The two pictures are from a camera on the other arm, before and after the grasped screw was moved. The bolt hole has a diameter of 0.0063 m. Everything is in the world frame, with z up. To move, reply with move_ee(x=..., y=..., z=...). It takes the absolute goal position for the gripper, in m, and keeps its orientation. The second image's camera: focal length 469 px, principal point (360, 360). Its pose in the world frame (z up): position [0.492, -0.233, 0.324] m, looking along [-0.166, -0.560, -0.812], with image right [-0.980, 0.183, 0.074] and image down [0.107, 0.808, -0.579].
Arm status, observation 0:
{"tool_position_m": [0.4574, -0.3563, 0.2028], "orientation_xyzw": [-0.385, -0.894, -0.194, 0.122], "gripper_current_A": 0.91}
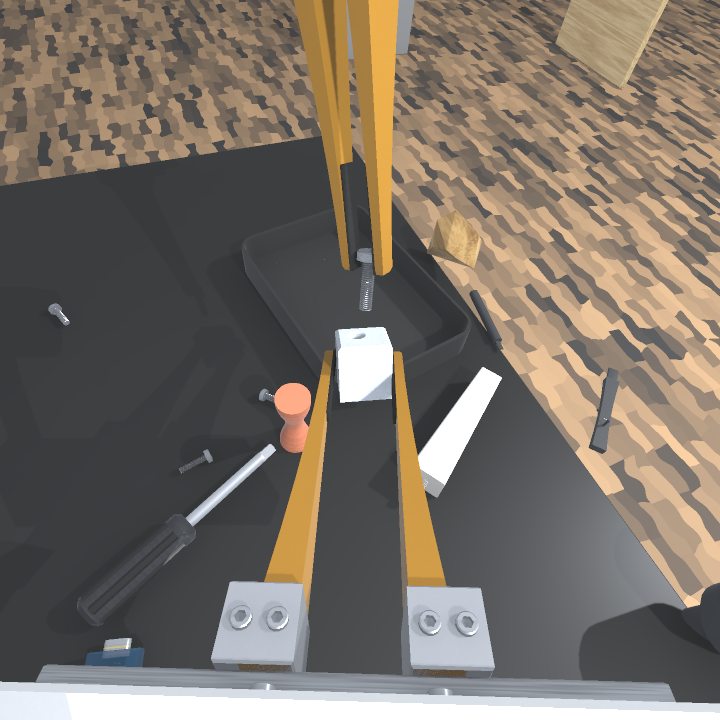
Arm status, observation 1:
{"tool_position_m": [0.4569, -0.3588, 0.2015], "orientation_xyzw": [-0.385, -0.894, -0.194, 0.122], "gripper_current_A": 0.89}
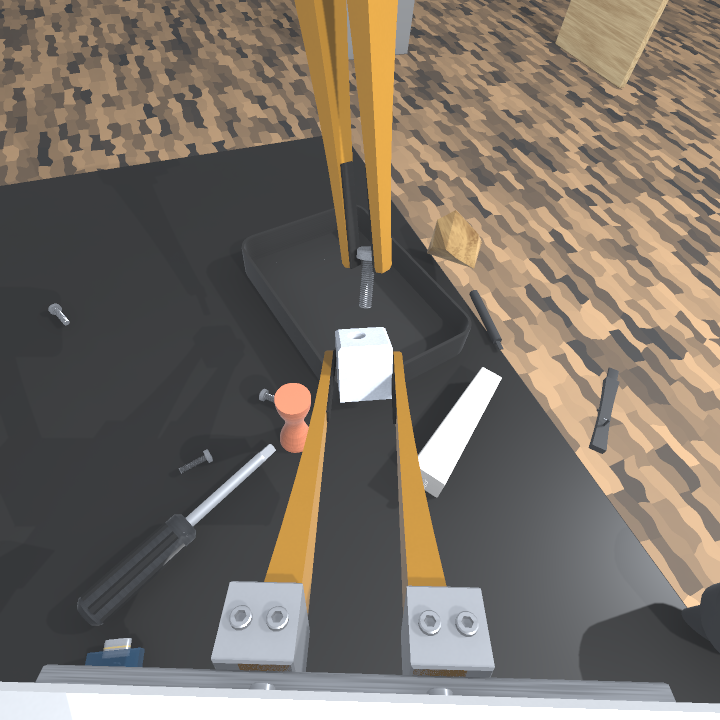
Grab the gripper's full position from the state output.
[0.4569, -0.3588, 0.2015]
